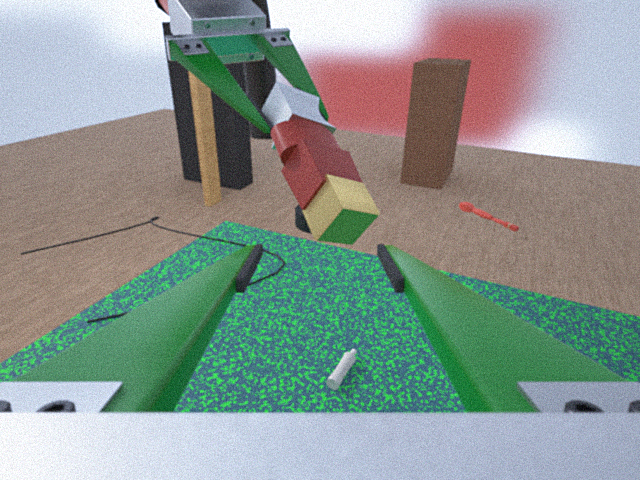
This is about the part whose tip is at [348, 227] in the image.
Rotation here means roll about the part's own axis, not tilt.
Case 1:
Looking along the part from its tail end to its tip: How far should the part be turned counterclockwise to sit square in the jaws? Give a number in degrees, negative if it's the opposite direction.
-23
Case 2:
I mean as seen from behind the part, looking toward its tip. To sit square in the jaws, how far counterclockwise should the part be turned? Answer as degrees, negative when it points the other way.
-23
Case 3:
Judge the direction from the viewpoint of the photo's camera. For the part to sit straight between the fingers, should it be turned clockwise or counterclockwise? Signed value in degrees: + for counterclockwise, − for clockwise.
+23
